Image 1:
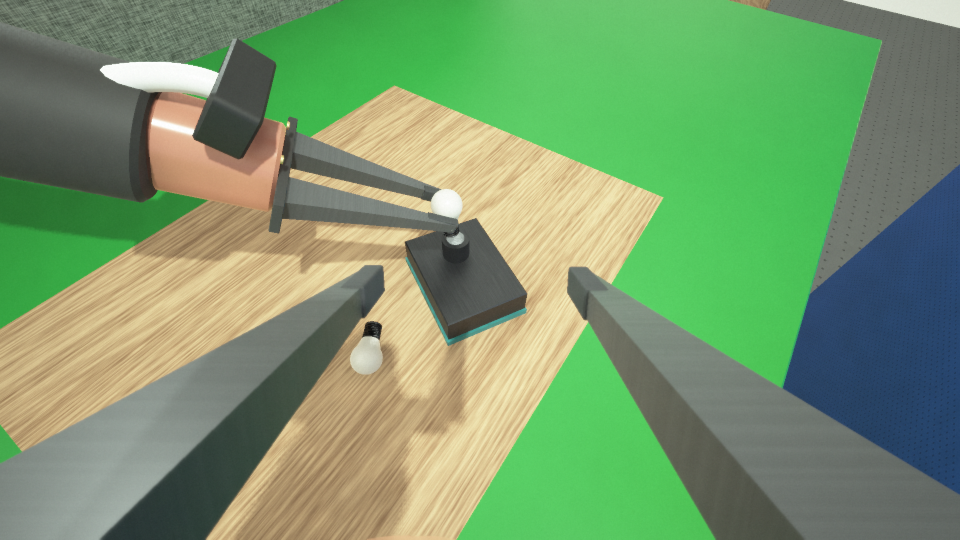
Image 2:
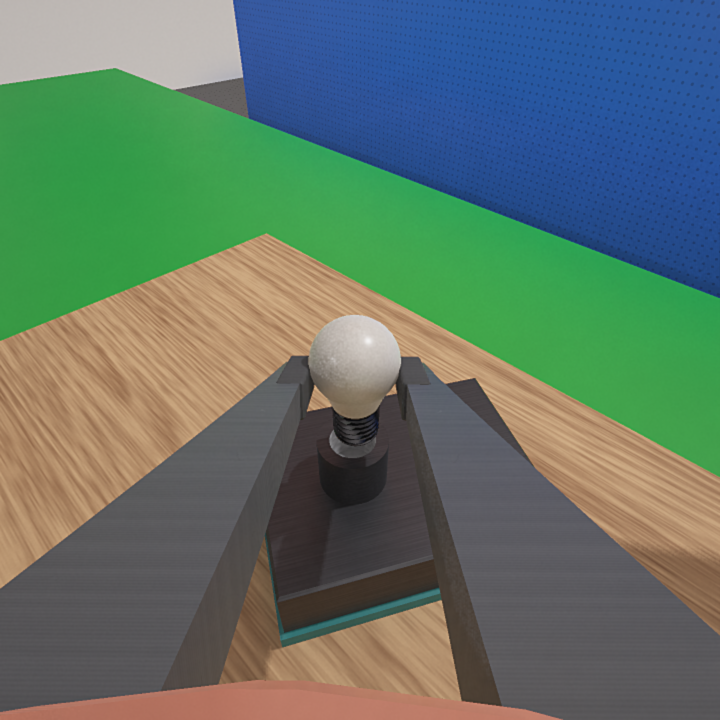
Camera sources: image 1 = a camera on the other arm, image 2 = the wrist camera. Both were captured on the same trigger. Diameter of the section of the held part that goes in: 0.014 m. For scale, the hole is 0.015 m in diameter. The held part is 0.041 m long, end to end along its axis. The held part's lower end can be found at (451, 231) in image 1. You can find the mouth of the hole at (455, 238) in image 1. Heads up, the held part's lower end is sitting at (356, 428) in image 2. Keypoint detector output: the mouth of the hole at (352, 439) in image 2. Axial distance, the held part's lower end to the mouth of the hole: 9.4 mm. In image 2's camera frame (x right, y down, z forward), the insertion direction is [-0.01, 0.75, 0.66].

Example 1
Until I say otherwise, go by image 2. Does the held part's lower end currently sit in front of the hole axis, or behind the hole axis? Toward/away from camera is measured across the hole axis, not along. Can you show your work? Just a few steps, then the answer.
Image 2: leading end at (356, 428), hole at (352, 439)
Image 1: leading end at (451, 231), hole at (455, 238)
Let g be the gap along the axis, d the offset away from image 2's camera, and s the offset to the right in image 2
s ≈ 1.1 mm
In image 2 it looks 3.3 mm out along the axis: 0.64 g + 0.76 d = 3.3
In image 1 it looks -3.4 mm across the axis (right is positive): 0.99 d + 0.14 s = -3.4
Solving: g = 9.4 mm, d = -3.6 mm
Answer: in front
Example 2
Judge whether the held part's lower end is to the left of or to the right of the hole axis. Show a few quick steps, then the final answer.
Leading end at (356, 428), hole at (352, 439)
Gap along the axis ≈ 9.4 mm
Pushed straight in, it lands at (356, 448)
Its miss has a component of 3.4 px to the right
Scale that way ≈ 3.14 px/mm
Offset = 3.4 / 3.14 = 1.1 mm
Answer: right
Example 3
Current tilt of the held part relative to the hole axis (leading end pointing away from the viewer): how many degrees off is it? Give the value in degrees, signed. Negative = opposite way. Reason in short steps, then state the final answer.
If it were straight, the held part would be seen about 41° from end-on
It's seen about 36° from end-on
Its top leans 41 - 36 = 5° toward the viewer, so its leading end points away from the viewer
Answer: 5
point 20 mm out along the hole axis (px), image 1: (455, 220)
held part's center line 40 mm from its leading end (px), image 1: (444, 194)
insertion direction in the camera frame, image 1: [-0.03, 0.61, 0.80]
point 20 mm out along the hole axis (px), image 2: (352, 395)
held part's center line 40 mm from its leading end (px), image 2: (354, 330)
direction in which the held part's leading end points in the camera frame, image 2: [0.00, 0.69, 0.73]
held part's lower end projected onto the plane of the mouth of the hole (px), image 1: (451, 239)
